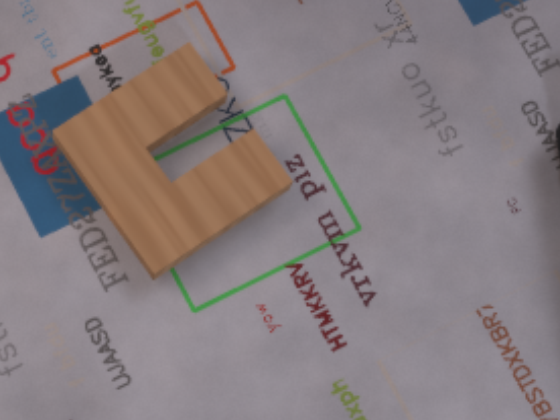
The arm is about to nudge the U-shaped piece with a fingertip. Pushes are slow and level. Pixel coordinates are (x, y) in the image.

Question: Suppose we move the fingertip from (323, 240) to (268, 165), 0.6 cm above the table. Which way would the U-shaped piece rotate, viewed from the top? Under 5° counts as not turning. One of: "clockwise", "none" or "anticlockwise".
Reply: anticlockwise
